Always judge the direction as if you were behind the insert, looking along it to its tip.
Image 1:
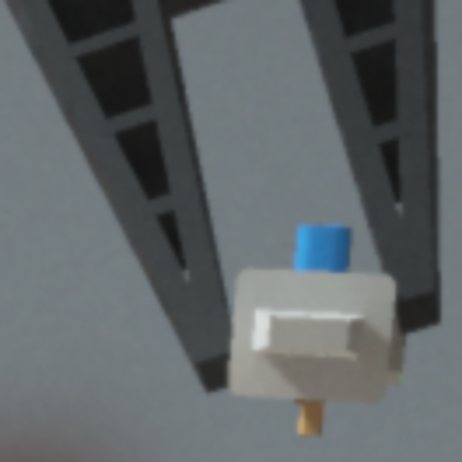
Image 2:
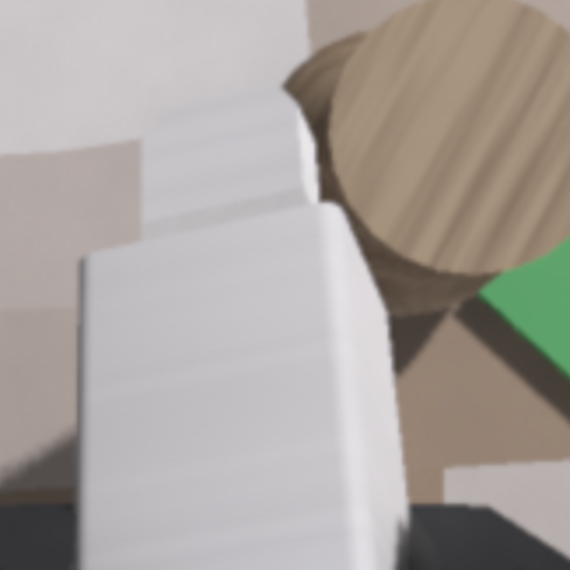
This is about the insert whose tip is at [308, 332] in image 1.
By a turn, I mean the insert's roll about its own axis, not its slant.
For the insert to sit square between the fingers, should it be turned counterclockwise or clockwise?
clockwise
